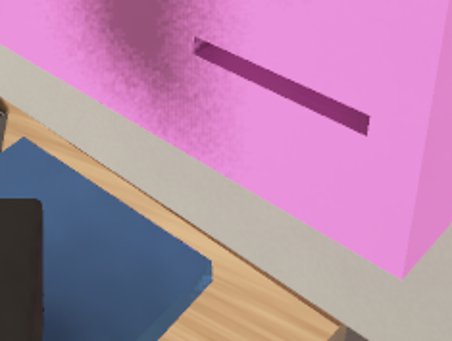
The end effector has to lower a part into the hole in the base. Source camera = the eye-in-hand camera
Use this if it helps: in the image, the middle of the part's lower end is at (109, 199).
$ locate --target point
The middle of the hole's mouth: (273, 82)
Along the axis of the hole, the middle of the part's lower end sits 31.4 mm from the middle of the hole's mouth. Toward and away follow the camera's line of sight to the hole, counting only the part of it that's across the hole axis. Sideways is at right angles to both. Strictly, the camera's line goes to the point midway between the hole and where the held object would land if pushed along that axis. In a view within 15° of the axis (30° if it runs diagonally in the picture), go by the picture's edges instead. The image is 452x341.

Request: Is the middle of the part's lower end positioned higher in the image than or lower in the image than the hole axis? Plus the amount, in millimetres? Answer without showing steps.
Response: lower, 1.4 mm
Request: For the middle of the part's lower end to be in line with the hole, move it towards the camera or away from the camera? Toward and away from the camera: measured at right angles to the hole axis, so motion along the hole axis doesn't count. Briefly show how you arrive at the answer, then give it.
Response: Leading end at (109, 199), hole at (273, 82)
Gap along the axis ≈ 31.4 mm
Pushed straight in, it lands at (288, 87)
Its miss has a component of 9.4 px towards the camera
Scale that way ≈ 6.4 px/mm
Offset = 9.4 / 6.4 = 1.5 mm
Answer: away
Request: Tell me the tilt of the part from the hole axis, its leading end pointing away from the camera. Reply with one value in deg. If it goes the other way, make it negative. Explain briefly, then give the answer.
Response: If it were straight, the part would be seen about 53° from end-on
It's seen about 62° from end-on
Its tail end leans 62 - 53 = 9° away from the camera, so its leading end points towards the camera
Answer: -9
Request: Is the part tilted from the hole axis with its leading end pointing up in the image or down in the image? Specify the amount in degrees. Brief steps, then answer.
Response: Leading end at (109, 199)
10 mm back along its center line: (28, 268)
If it were straight, that would be at (27, 250)
The difference has a component of 16.6 px down in the image
At about 12.81 px/mm, that's 16.6 / 12.81 = 1.3 mm
Its tail end leans asin(1.3 / 10) = 7° that way, so its leading end points up in the image
Answer: up, 7 deg
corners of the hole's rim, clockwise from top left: (194, 36), (370, 115), (367, 136), (192, 53)
